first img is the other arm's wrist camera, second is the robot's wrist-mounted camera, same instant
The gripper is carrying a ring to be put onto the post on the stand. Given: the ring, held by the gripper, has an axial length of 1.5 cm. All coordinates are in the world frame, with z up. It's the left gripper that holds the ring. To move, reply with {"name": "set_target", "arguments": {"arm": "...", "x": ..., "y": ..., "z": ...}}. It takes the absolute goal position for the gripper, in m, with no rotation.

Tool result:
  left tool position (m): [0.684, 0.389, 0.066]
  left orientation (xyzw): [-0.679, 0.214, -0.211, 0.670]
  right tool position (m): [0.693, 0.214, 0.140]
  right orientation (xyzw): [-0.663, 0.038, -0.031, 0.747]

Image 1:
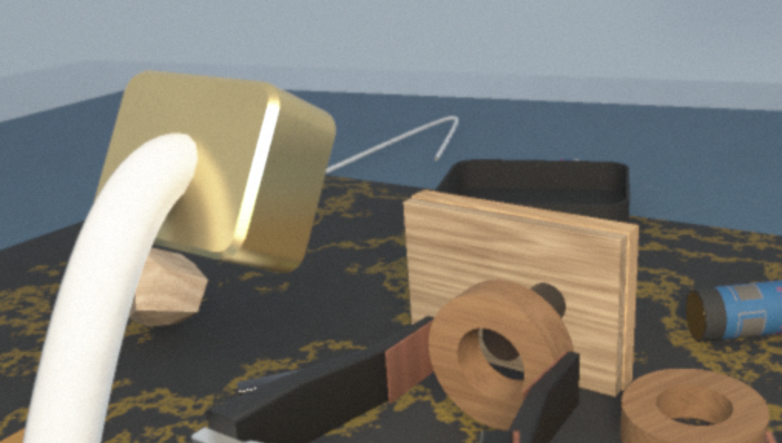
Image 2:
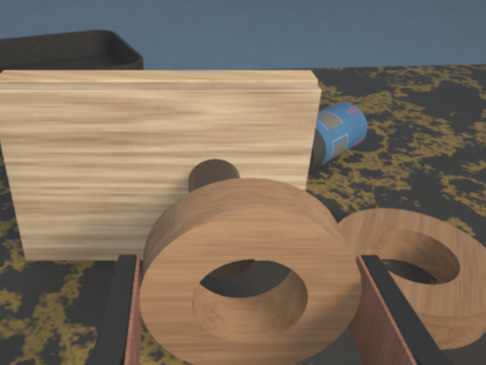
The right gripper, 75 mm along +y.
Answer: {"name": "set_target", "arguments": {"arm": "right", "x": 0.693, "y": 0.289, "z": 0.140}}
